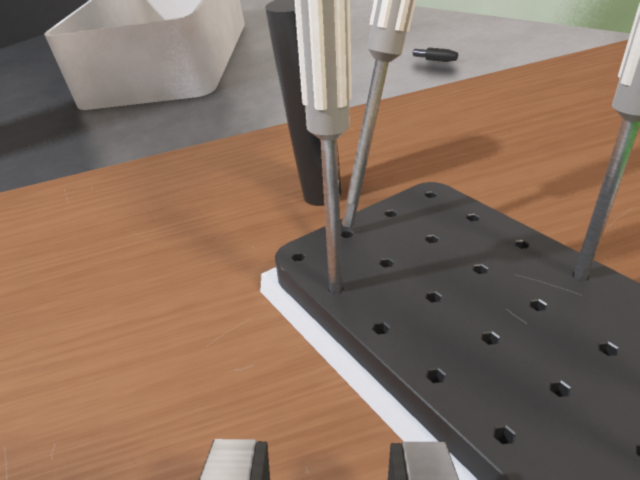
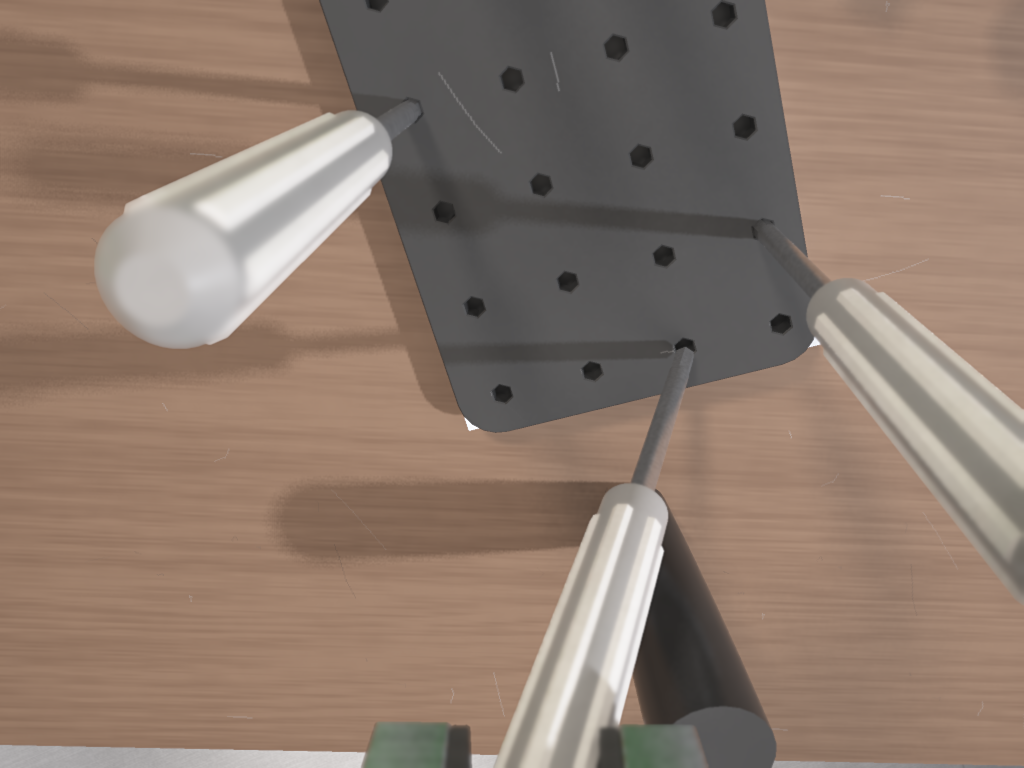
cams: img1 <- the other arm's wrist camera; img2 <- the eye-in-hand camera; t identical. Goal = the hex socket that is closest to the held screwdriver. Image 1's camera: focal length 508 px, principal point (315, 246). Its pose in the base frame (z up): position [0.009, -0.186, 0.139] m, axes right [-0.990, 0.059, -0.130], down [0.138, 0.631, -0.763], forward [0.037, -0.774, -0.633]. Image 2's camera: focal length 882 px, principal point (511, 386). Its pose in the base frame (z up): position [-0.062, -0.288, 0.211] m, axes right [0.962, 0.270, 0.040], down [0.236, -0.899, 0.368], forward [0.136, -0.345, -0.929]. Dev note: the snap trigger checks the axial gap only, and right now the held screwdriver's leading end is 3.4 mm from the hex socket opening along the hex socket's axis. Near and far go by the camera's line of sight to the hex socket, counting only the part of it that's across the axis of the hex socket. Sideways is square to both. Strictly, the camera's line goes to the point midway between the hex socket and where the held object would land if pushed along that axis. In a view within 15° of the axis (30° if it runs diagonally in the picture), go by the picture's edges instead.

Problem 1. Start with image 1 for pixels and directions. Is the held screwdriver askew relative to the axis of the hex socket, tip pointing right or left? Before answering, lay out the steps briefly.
Tip at (347, 225)
50 mm back along its center line: (375, 94)
If it were straight, that would be at (344, 99)
The difference has a component of 31.9 px right
At about 3.01 px/mm, that's 31.9 / 3.01 = 10.6 mm
Its rear end leans asin(10.6 / 50) = 12° that way, so its tip points left
Answer: left
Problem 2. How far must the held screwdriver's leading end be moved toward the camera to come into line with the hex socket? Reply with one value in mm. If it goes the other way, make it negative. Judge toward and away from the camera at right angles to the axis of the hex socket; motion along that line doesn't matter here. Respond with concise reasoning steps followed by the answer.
Image 1: tip at (347, 225), hex socket at (346, 233)
Image 2: tip at (684, 355), hex socket at (685, 348)
Let g be the gap along the axis, d the offset away from image 1's camera, and s the offset to the right in image 1
s ≈ 0.3 mm
In image 1 it looks 3.1 mm out along the axis: 0.81 g + 0.58 d = 3.1
In image 2 it looks -0.6 mm across the axis (right is positive): -0.7 d - 0.71 s = -0.6
Solving: g = 3.4 mm, d = 0.6 mm
Answer: 0.6
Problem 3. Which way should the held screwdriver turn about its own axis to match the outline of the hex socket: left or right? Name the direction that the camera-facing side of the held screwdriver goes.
right
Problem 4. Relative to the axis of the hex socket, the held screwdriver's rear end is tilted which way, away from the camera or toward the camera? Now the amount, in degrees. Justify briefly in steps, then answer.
If it were straight, the held screwdriver would be seen about 55° from end-on
It's seen about 66° from end-on
Its rear end leans 66 - 55 = 11° away from the camera, so its tip points toward the camera
Answer: away, 11°
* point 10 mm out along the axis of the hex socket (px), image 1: (346, 212)
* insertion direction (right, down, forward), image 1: [0.06, 0.80, 0.60]
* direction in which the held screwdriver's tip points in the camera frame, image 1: [-0.16, 0.88, 0.45]
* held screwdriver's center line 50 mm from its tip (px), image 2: (648, 468)
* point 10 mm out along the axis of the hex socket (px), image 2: (691, 364)
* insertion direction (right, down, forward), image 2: [0.04, -0.39, 0.92]
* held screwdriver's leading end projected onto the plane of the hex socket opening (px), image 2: (682, 349)
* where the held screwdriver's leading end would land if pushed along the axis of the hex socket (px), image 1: (347, 233)
